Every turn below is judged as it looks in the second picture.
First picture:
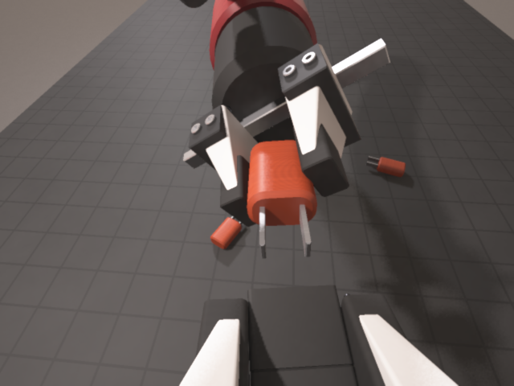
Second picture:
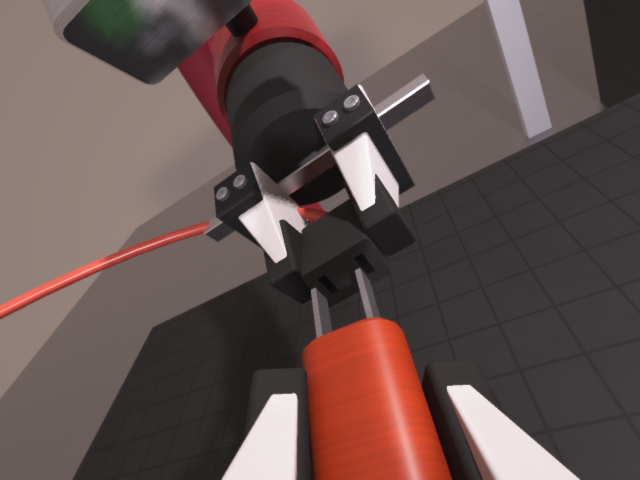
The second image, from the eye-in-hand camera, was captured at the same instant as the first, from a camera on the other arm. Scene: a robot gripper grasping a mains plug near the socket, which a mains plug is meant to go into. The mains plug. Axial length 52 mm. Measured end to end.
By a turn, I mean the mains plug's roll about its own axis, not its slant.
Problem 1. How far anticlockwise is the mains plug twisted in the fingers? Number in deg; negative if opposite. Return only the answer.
28
